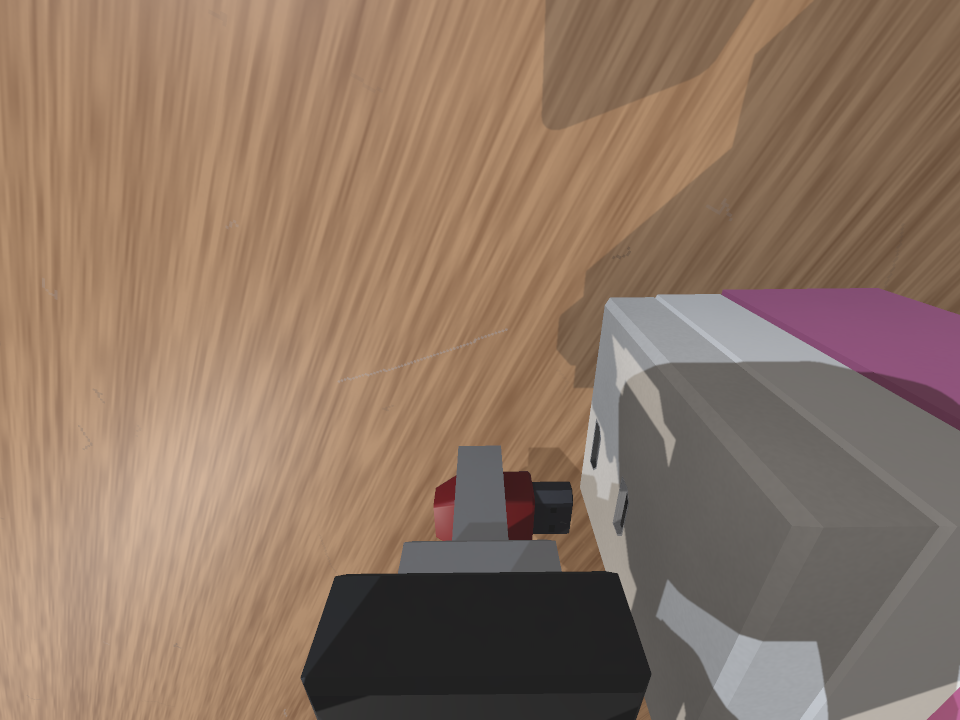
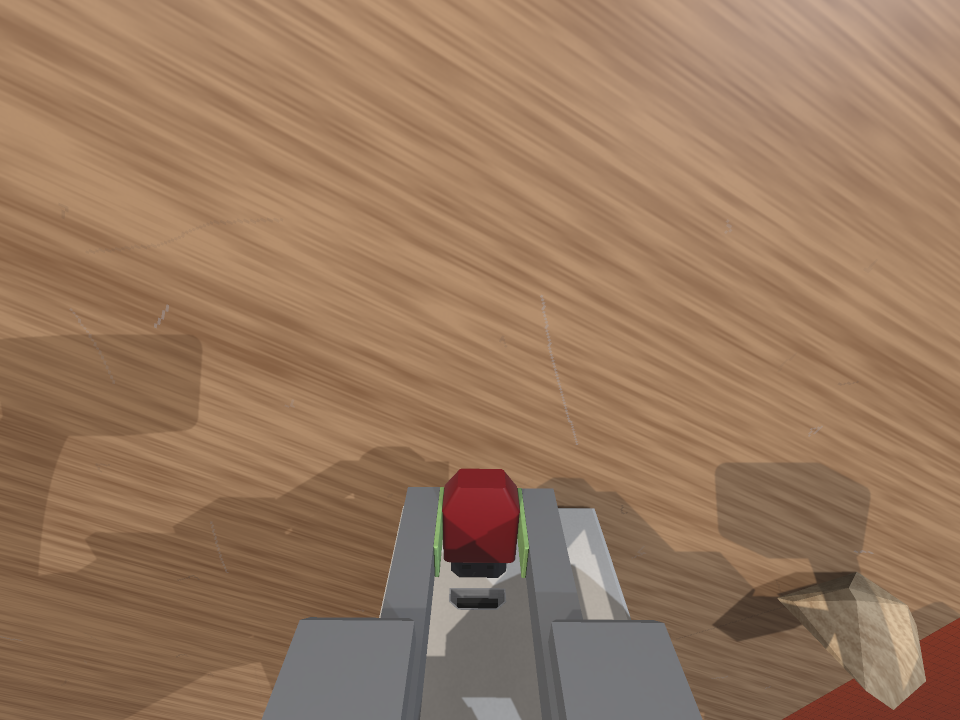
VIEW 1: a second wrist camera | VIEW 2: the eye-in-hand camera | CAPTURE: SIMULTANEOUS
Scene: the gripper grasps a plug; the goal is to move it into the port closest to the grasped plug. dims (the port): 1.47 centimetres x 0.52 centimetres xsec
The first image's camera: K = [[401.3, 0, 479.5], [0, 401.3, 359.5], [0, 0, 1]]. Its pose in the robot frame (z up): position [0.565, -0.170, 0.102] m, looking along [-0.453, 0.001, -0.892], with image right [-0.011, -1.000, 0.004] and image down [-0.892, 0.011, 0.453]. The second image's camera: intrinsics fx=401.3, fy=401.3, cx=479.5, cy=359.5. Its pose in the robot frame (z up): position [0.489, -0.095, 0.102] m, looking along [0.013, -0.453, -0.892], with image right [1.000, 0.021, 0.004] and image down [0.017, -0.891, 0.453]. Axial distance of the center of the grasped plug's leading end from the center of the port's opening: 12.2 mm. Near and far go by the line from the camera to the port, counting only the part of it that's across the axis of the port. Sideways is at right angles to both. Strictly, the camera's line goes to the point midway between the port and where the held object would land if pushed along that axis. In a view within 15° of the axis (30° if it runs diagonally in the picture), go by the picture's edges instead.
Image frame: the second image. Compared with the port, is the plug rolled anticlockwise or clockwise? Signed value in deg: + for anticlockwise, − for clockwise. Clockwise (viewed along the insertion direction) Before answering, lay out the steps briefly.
Across its leading end, its midline runs from (451, 569) to (505, 570)
Matched to the port, that would run from (451, 569) to (505, 570)
So it's rolled about 0°
Answer: 0
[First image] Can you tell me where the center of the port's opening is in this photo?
(621, 509)
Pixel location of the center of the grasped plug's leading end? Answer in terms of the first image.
(569, 511)
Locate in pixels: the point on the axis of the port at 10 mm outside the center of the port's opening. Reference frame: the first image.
(578, 510)
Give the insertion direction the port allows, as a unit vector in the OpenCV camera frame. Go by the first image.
[1.00, -0.01, 0.00]
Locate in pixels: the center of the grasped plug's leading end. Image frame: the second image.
(478, 570)
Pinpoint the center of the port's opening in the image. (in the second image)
(477, 598)
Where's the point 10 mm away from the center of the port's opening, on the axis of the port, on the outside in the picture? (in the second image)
(478, 574)
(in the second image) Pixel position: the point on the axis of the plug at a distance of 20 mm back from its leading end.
(480, 514)
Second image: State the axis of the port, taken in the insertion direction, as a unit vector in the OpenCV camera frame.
[-0.02, 0.89, 0.45]
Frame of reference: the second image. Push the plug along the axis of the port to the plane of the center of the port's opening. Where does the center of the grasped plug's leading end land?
(477, 599)
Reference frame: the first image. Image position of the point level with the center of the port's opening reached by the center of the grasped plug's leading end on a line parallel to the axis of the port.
(621, 510)
